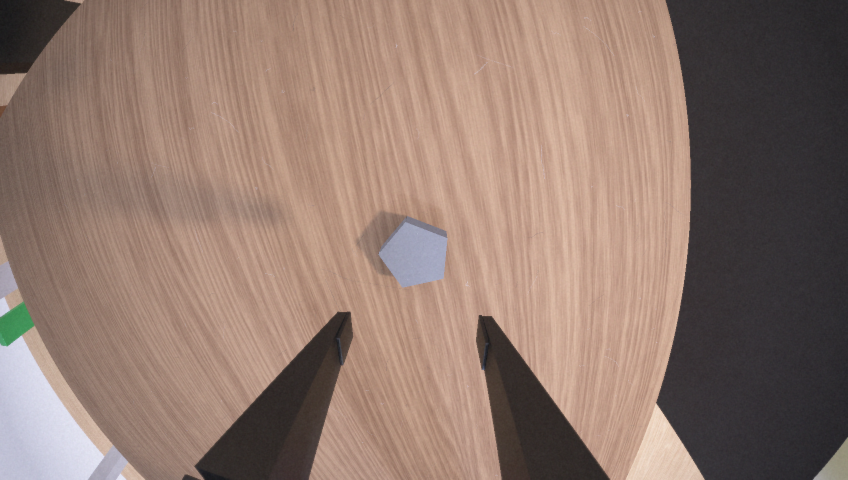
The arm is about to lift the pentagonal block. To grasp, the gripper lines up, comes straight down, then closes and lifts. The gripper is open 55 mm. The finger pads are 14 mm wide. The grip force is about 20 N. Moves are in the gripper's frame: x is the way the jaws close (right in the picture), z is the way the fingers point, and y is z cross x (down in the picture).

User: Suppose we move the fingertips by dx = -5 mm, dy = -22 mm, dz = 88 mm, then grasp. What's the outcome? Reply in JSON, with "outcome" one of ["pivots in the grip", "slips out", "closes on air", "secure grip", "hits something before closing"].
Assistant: {"outcome": "slips out"}
